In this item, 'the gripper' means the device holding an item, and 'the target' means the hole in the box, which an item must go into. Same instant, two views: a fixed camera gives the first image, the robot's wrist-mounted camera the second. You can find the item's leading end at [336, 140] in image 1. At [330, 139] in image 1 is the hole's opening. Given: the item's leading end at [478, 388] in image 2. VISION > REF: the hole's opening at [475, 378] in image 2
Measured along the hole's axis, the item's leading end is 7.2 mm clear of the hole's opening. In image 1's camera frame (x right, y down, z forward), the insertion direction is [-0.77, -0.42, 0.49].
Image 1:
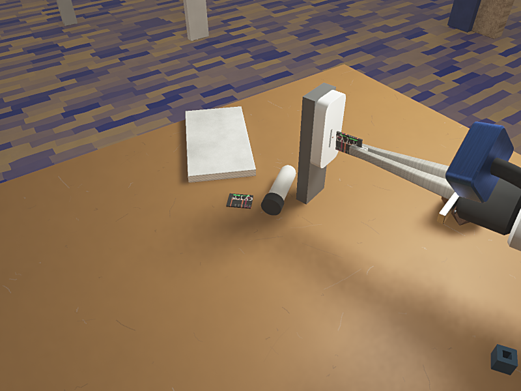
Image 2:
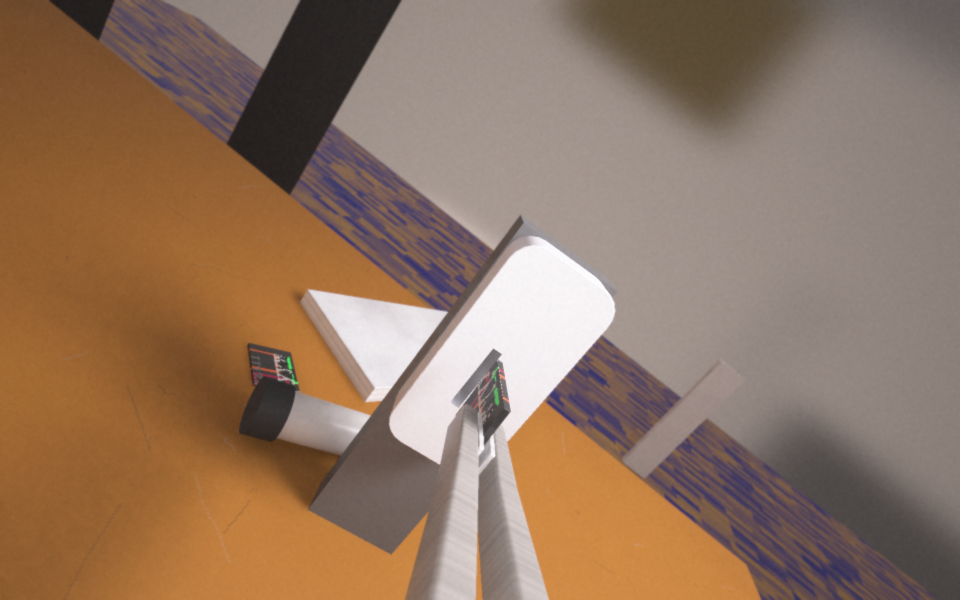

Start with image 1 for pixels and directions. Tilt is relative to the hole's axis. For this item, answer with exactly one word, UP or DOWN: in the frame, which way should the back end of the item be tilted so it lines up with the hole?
DOWN
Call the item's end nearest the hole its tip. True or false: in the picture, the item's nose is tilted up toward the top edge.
False
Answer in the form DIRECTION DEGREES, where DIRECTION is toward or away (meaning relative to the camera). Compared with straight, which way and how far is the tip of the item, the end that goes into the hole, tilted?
away 3
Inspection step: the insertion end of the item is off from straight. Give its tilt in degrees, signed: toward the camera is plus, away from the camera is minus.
-3°
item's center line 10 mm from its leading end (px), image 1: [343, 143]
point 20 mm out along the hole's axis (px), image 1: [345, 145]
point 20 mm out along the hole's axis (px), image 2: [474, 411]
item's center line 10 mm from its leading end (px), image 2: [479, 403]
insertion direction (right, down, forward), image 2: [0.01, -0.33, 0.94]
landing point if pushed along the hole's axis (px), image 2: [479, 377]
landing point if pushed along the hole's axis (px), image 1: [330, 138]
